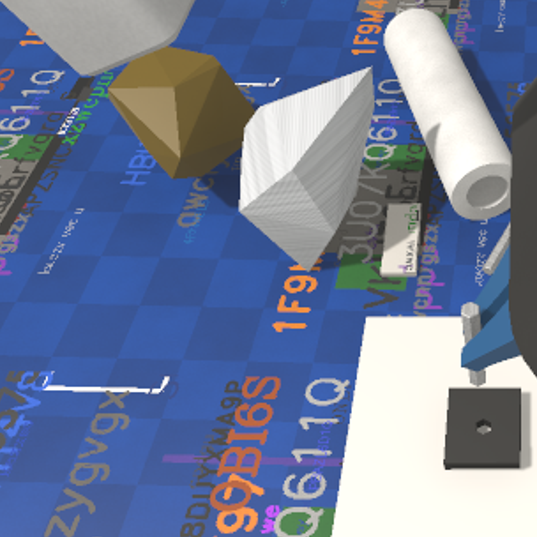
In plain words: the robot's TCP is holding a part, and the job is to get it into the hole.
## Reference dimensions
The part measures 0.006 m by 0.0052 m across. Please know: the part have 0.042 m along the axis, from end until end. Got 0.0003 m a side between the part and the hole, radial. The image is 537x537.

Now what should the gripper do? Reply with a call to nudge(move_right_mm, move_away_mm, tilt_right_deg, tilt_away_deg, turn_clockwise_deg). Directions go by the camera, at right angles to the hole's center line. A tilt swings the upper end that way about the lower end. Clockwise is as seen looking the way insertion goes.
nudge(0.1, -0.1, 0, 0, 0)
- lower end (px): [478, 379]
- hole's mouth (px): [483, 426]
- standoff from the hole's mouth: 36.2 mm
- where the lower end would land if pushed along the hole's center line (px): [483, 426]
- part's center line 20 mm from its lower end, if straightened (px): [474, 349]
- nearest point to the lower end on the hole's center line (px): [478, 379]
